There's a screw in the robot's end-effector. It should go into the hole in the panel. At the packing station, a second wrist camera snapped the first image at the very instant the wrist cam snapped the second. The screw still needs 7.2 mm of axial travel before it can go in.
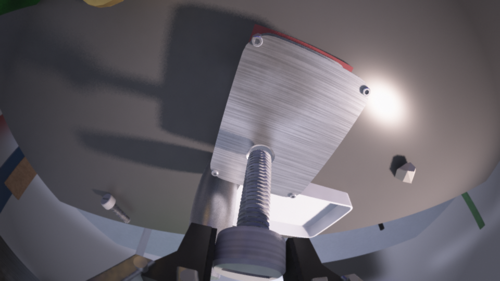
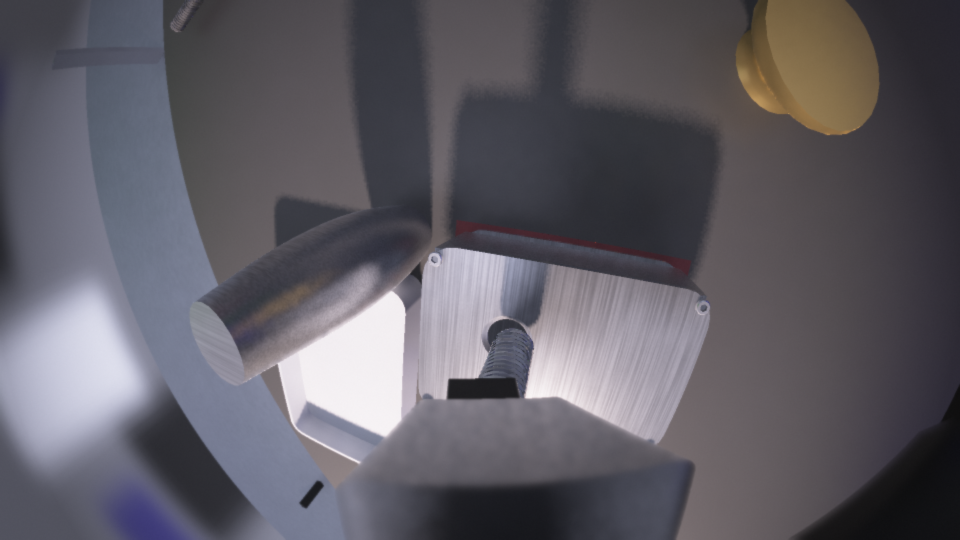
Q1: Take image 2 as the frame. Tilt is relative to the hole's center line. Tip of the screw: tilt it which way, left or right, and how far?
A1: 3° to the right
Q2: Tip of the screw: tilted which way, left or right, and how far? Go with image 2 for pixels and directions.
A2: 3° to the left
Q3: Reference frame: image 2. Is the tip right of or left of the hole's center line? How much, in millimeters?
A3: right, 3.4 mm
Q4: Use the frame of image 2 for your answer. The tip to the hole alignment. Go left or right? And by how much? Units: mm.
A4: left, 3.4 mm
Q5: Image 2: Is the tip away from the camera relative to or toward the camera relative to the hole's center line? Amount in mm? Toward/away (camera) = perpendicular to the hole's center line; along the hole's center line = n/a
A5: toward, 2.3 mm
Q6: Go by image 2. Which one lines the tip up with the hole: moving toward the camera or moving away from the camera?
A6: away
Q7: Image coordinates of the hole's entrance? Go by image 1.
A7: (260, 156)
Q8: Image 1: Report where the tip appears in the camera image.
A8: (259, 158)
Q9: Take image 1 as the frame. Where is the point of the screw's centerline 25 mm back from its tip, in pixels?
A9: (257, 185)
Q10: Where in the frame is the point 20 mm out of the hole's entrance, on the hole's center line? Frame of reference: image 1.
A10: (258, 176)
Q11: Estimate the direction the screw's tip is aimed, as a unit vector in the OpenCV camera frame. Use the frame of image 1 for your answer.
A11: [0.10, -0.54, 0.84]
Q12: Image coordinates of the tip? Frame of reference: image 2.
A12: (513, 346)
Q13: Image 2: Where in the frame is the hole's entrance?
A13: (506, 339)
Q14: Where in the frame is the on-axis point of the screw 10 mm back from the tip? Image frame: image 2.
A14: (509, 359)
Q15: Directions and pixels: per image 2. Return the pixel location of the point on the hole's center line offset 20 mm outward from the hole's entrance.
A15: (495, 364)
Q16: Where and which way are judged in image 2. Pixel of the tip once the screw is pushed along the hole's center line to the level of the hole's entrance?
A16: (516, 338)
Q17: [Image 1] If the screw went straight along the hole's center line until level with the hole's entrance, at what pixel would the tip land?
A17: (260, 151)
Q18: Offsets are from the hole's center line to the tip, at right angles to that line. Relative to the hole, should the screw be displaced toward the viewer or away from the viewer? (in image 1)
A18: Away from the viewer
